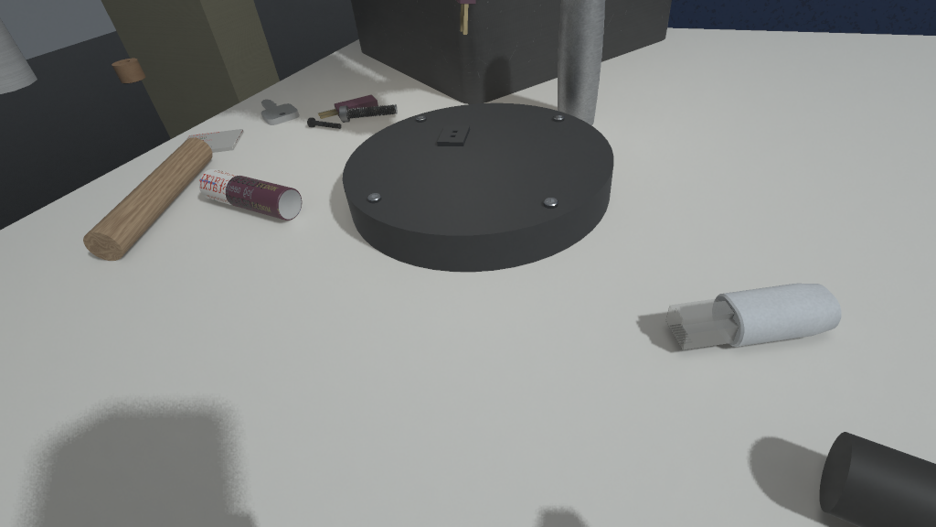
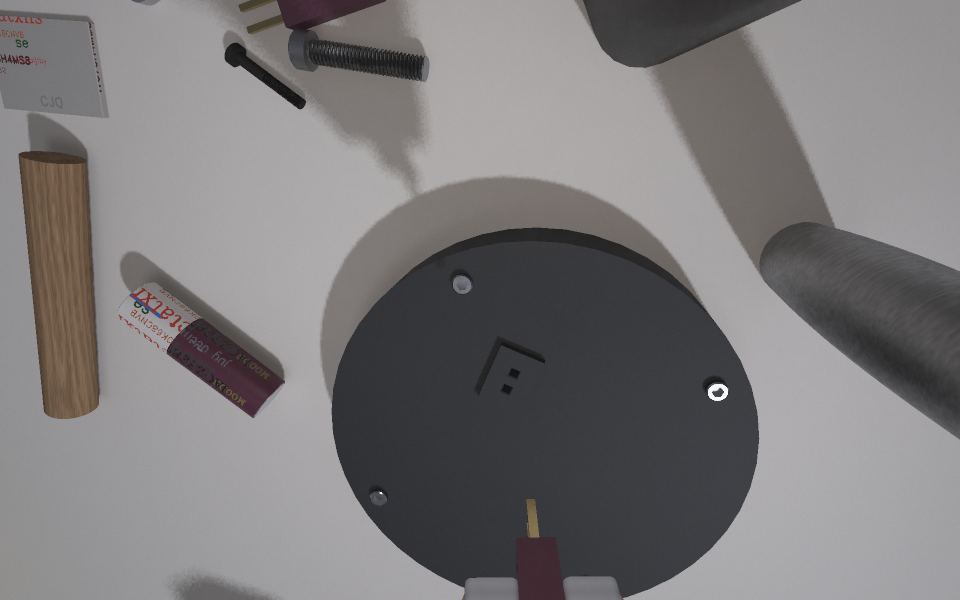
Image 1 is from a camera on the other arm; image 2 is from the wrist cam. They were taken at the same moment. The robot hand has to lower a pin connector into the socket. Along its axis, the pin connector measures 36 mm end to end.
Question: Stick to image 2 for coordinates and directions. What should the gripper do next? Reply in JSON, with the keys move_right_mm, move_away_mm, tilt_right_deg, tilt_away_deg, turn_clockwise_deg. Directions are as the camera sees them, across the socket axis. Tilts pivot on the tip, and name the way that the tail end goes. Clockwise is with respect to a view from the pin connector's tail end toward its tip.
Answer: {"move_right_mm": -8.2, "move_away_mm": -1.9, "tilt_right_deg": -7, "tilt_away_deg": 2, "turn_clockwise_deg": 23}
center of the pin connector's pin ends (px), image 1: (463, 32)
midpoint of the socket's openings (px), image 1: (453, 133)
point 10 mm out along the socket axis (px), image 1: (451, 112)
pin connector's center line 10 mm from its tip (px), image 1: (464, 4)
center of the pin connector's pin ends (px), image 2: (530, 514)
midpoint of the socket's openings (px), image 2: (510, 381)
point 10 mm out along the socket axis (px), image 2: (506, 401)
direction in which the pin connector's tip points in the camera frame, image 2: [0.03, -0.30, 0.95]
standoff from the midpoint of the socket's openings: 43 mm
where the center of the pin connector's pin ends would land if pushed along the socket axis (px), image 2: (540, 393)
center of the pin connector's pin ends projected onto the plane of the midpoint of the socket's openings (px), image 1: (471, 133)
